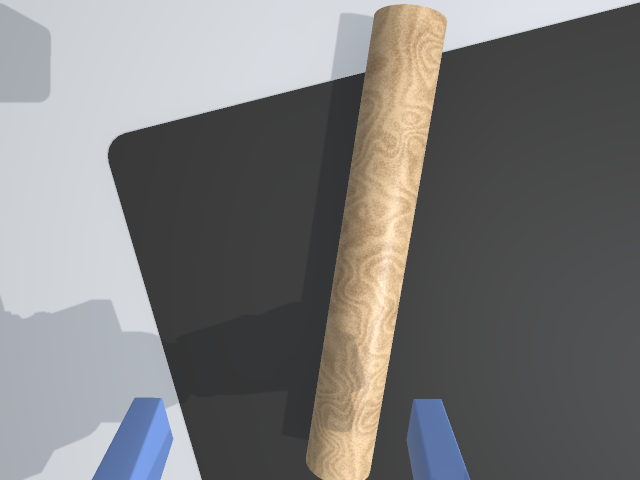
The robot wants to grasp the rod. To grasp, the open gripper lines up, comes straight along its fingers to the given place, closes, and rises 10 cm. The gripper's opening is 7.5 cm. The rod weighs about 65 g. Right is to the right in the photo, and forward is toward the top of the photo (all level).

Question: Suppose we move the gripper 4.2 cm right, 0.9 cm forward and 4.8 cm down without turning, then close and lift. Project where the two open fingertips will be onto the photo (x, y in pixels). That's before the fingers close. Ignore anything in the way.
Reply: (307, 340) and (487, 341)

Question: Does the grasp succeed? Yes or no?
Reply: Yes
